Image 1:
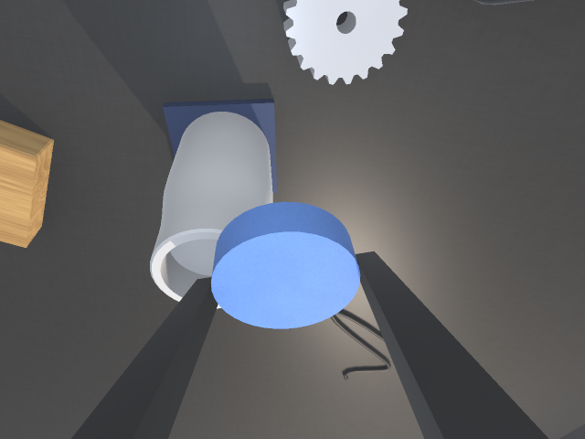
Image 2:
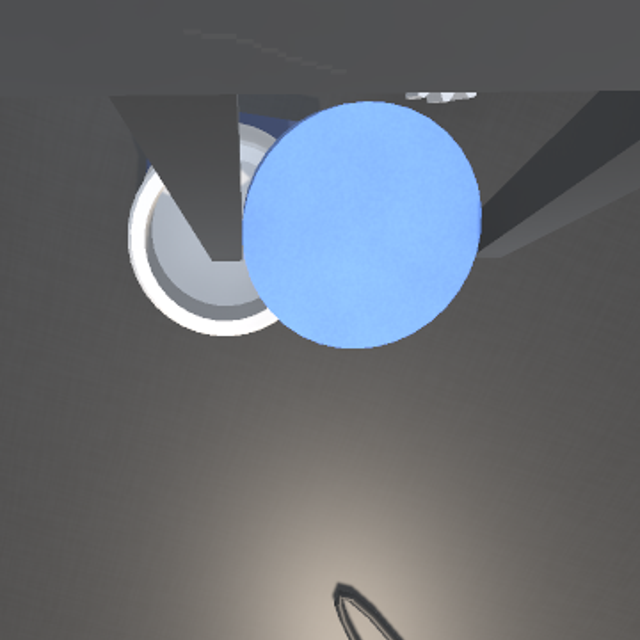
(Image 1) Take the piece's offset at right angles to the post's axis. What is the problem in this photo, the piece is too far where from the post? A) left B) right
B
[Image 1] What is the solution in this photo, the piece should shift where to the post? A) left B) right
A
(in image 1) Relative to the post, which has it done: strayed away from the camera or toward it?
toward
